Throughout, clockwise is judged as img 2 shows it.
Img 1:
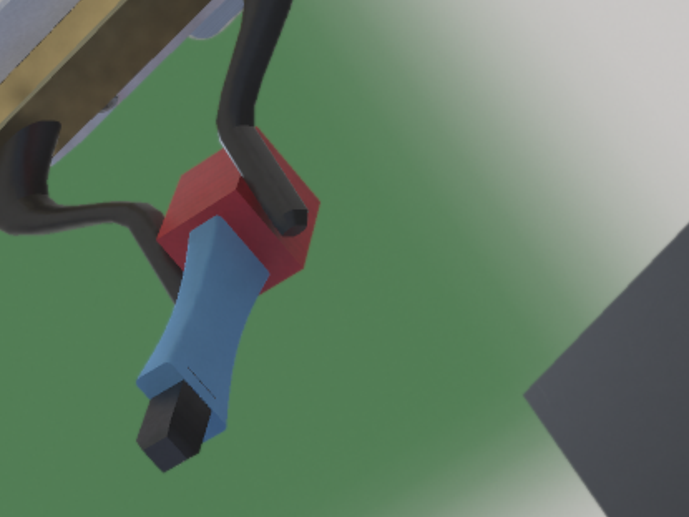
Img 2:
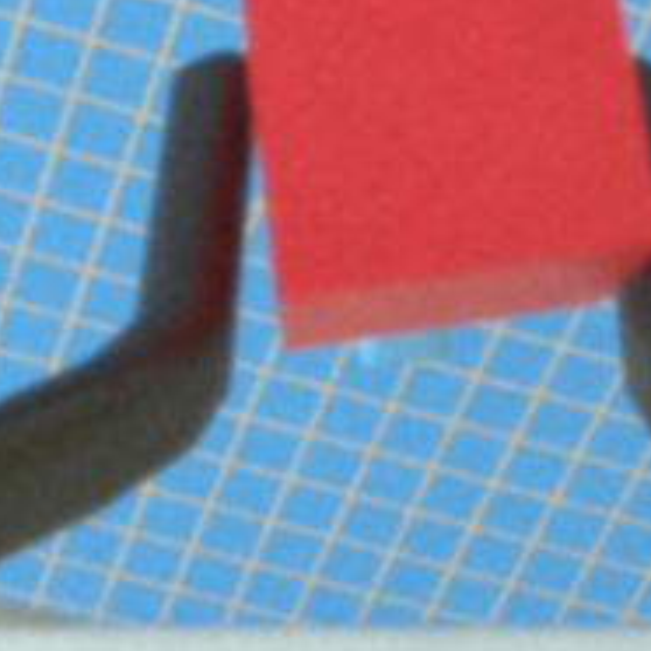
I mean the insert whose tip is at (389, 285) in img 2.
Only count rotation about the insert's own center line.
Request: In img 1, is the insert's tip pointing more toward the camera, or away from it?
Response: toward

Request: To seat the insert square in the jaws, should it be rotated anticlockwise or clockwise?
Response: clockwise

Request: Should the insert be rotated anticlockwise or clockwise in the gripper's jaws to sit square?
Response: clockwise
